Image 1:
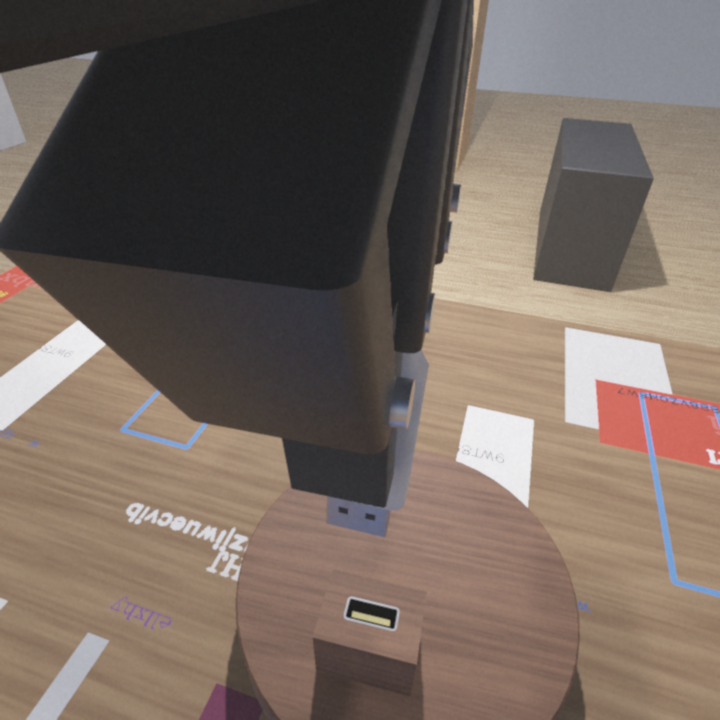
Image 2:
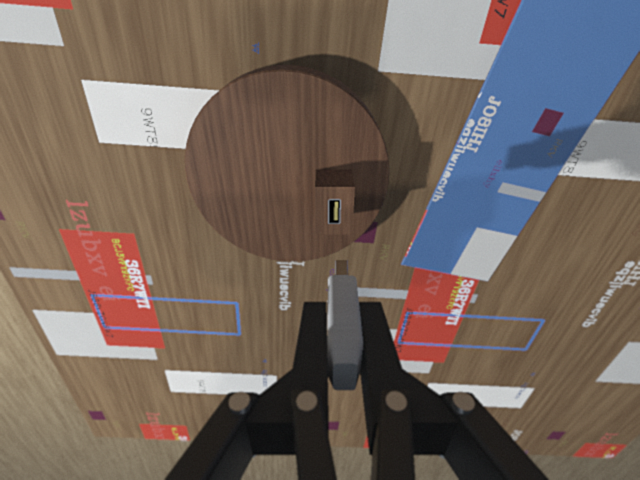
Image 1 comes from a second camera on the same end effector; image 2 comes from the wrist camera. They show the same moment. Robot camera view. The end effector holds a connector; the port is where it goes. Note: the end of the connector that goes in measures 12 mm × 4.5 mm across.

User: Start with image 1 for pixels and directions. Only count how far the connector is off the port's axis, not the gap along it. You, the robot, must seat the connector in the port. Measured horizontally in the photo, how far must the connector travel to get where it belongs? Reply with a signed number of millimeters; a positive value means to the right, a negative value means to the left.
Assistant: +3.9 mm

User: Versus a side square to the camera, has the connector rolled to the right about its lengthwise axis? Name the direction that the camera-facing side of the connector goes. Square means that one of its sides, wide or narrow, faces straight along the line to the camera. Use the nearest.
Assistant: no

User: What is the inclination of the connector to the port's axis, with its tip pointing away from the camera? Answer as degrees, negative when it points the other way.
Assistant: -1

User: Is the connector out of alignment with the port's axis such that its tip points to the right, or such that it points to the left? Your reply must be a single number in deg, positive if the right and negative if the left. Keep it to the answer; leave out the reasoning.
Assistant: -2
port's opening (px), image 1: (371, 613)
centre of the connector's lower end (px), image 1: (358, 521)
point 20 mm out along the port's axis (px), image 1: (374, 571)
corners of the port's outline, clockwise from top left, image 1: (350, 598), (397, 609), (394, 629), (345, 617)
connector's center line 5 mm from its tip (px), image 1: (359, 506)
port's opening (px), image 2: (334, 211)
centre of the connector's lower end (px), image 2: (340, 272)
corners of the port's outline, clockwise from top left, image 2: (329, 200), (339, 199), (339, 223), (328, 223)
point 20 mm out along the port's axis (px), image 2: (335, 235)
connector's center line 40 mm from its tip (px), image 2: (344, 360)
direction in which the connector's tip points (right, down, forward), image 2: [0.03, -0.53, 0.85]
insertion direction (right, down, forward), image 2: [0.01, -0.56, 0.83]
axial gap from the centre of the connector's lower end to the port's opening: 40.1 mm
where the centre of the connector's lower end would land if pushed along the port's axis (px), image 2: (337, 218)
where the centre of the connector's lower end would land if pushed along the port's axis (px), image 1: (356, 615)

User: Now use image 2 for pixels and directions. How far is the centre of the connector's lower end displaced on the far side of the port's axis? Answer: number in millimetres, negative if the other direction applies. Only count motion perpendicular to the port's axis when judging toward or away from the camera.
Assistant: 3.8

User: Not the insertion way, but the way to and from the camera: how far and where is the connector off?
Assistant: 3.8 mm too far from the camera
